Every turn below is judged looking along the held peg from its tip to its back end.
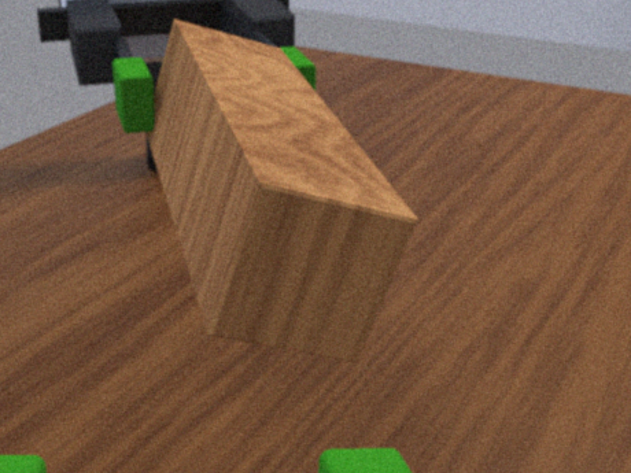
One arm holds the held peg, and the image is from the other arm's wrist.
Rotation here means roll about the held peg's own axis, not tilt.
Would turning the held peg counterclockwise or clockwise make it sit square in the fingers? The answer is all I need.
Counterclockwise
